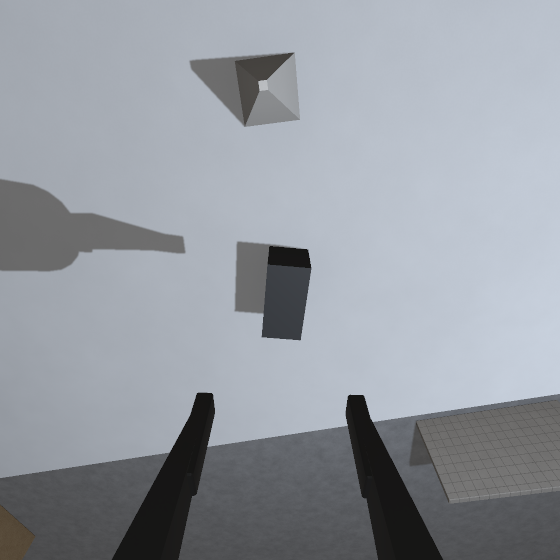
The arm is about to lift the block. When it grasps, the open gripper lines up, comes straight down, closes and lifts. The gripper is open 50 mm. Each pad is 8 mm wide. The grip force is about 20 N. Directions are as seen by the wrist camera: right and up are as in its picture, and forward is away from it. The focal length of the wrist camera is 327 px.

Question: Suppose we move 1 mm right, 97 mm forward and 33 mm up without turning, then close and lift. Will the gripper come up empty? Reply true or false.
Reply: false
